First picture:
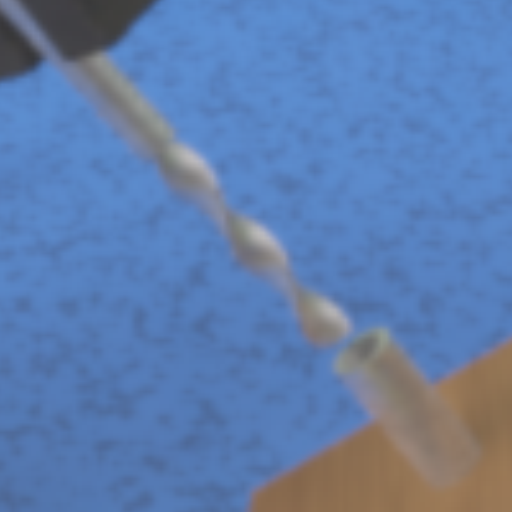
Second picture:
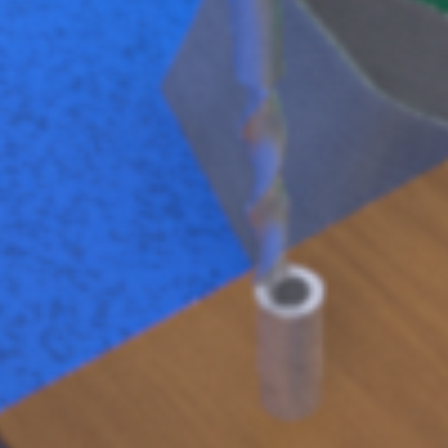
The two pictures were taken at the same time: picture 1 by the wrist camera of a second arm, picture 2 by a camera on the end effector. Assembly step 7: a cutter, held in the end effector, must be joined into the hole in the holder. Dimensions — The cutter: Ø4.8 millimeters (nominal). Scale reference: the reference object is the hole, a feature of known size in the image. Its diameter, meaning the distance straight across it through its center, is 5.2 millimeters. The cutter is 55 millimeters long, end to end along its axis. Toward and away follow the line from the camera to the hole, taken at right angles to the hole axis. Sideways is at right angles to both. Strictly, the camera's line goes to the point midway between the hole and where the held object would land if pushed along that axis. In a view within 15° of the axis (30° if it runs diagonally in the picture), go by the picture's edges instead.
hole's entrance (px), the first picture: [361, 350]
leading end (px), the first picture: [335, 338]
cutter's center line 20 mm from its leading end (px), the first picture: [222, 215]
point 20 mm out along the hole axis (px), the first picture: [255, 222]
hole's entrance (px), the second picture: [289, 290]
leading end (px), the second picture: [271, 277]
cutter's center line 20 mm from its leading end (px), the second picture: [263, 150]
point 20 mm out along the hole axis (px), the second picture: [288, 160]
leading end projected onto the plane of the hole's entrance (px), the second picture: [271, 292]
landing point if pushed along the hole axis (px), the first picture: [348, 353]
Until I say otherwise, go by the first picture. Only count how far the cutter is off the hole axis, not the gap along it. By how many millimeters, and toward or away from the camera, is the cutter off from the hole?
1.6 mm away from the camera.
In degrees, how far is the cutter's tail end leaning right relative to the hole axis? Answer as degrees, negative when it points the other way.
-3
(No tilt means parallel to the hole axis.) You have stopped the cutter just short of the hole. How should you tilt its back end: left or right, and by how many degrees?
Right, 3°
